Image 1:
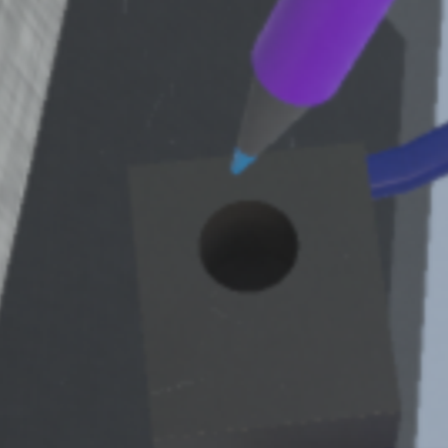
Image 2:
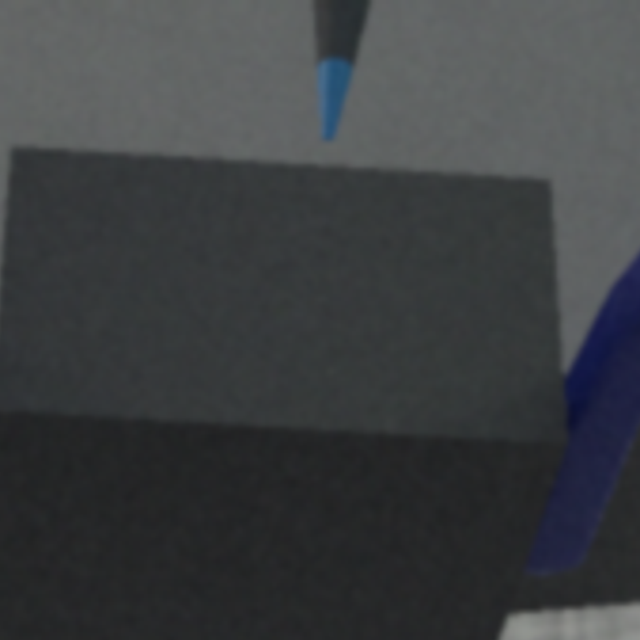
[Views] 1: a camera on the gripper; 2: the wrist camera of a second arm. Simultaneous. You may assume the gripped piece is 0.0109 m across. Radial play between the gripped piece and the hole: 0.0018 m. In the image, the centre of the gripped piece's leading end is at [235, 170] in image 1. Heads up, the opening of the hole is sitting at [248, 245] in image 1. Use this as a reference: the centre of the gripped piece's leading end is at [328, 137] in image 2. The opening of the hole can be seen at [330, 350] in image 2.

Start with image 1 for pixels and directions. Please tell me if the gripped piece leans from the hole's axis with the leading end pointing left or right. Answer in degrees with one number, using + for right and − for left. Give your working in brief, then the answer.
Leading end at [235, 170]
30 mm back along its center line: [308, 46]
If it were straight, that would be at [224, 59]
The difference has a component of 85.1 px right
At about 8.72 px/mm, that's 85.1 / 8.72 = 9.8 mm
Its rear end leans asin(9.8 / 30) = 19° that way, so its leading end points left
=> -19
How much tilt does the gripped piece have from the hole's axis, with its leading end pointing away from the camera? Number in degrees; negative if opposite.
-3
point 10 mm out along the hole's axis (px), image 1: [246, 218]
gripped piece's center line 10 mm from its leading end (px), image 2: [338, 32]
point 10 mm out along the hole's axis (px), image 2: [329, 262]
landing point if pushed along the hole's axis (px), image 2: [329, 357]
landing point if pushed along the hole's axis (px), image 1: [243, 246]
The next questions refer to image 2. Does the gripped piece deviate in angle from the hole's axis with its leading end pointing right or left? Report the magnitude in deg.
5° left
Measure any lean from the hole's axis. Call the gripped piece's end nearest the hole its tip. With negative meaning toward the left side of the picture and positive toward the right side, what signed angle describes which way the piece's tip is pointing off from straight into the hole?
-5°
